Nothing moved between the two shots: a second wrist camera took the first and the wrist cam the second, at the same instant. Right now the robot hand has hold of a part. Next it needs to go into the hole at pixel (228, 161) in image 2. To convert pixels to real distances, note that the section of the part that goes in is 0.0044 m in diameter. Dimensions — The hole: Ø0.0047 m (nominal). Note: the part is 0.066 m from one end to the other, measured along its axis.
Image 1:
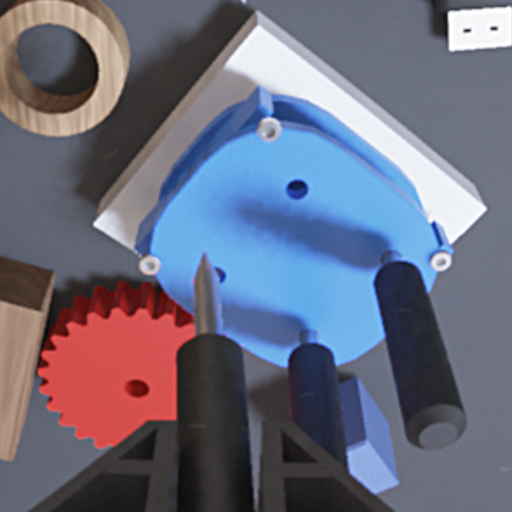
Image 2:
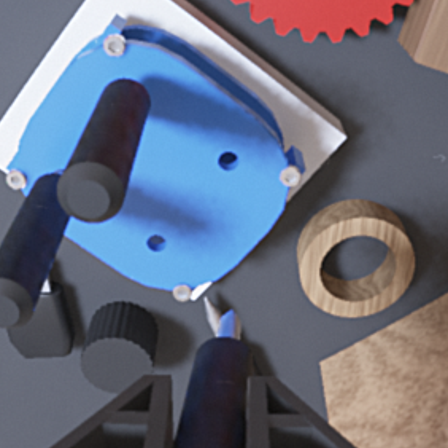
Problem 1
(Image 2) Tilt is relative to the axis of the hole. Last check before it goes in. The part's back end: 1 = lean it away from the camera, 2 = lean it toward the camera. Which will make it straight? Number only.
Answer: 1
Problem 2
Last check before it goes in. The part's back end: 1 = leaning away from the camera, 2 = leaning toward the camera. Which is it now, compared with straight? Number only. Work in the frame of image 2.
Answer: 2
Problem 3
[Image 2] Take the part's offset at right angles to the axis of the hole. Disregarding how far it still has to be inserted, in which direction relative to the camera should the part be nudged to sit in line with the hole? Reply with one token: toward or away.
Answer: toward
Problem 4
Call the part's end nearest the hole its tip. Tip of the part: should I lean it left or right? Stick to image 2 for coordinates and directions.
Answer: Left.
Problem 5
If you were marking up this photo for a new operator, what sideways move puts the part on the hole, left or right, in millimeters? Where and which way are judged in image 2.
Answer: Left, 1 mm
